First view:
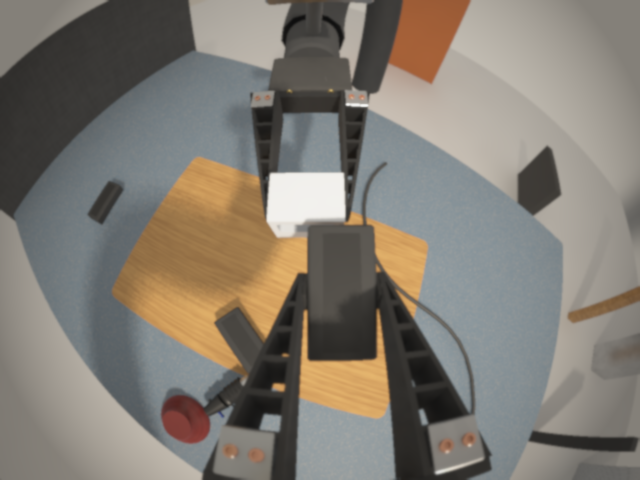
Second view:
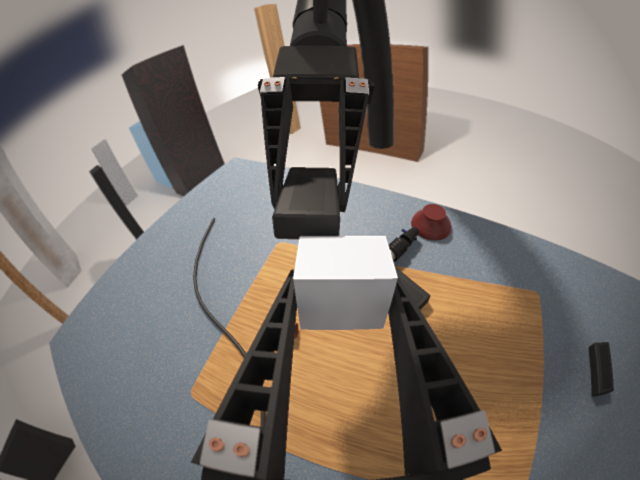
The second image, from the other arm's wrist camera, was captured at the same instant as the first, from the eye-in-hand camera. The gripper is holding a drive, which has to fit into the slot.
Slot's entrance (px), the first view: [307, 228]
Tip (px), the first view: [340, 228]
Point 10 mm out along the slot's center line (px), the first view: [307, 244]
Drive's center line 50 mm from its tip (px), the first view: [341, 318]
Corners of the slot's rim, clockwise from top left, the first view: [275, 224], [337, 224], [335, 232], [280, 232]
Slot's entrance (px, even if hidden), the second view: [341, 257]
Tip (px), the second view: [305, 228]
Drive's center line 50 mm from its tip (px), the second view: [311, 188]
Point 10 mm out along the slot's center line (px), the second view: [340, 246]
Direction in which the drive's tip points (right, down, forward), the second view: [-0.02, 0.57, -0.82]
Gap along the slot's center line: 4.4 mm
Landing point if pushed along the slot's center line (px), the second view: [305, 233]
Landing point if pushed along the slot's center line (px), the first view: [340, 220]
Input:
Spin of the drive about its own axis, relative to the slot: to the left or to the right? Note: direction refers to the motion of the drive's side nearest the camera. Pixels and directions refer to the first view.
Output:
Left
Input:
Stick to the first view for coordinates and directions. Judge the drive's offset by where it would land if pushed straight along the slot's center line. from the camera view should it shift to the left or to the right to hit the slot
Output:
to the left
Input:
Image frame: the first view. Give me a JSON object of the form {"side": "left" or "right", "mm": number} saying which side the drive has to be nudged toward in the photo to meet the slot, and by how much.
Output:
{"side": "left", "mm": 19.8}
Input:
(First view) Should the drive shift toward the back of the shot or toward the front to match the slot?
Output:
Toward the back
